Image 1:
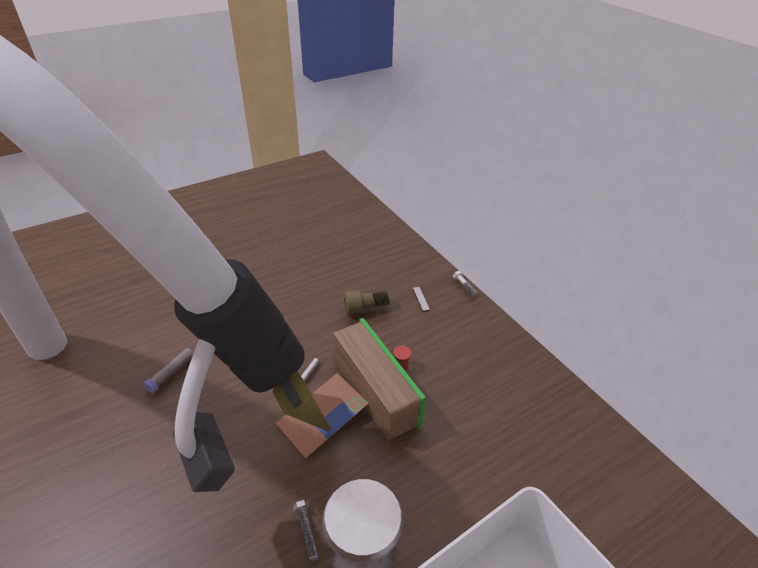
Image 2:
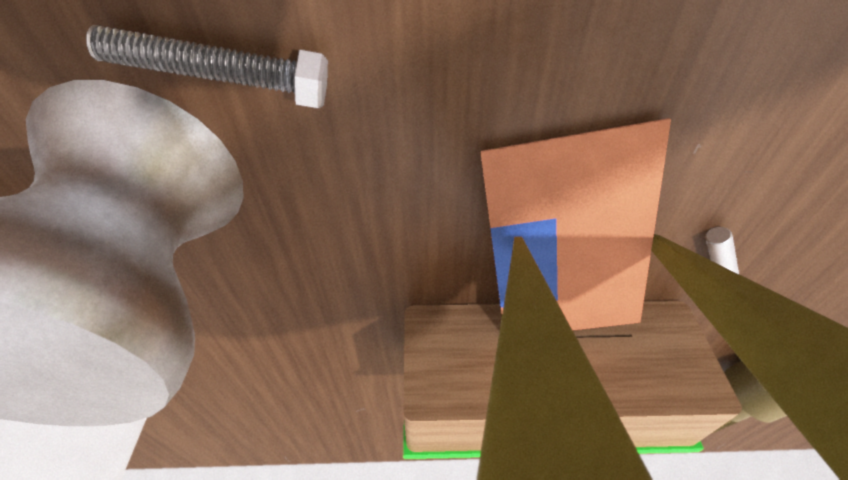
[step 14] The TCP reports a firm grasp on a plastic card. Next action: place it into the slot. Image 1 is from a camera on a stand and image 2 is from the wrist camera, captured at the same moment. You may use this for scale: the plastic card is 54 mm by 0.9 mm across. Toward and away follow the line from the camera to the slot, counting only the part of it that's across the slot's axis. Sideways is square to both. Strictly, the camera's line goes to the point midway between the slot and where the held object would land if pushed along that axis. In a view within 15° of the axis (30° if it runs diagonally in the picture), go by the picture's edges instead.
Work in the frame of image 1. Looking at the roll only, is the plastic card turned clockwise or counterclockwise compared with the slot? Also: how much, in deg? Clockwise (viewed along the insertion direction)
1° clockwise
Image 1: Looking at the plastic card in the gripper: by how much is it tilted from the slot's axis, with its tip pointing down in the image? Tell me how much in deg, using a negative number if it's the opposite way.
-15
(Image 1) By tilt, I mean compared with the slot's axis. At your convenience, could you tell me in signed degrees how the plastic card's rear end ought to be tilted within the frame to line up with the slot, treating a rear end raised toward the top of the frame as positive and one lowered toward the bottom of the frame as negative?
+15°
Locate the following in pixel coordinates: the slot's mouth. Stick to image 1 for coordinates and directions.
(357, 385)
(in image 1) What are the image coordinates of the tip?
(352, 387)
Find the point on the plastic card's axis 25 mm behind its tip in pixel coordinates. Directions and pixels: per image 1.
(335, 402)
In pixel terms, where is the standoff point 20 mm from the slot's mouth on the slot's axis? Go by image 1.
(340, 393)
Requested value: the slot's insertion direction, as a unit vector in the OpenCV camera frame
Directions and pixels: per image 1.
[0.86, -0.33, 0.39]
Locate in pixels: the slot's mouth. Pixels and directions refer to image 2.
(567, 336)
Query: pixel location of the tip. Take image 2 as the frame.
(570, 329)
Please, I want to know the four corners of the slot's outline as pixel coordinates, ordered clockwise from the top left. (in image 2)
(505, 336), (628, 334), (629, 336), (505, 339)
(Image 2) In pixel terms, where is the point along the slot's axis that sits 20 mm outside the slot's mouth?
(580, 310)
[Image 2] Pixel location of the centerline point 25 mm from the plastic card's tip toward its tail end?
(571, 286)
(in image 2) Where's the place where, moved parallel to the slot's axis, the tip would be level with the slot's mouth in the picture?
(567, 336)
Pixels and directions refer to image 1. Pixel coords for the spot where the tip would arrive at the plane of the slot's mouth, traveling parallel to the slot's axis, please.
(357, 385)
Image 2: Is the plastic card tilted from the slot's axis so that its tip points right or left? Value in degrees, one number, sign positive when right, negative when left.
15
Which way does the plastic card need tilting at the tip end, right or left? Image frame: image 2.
Left
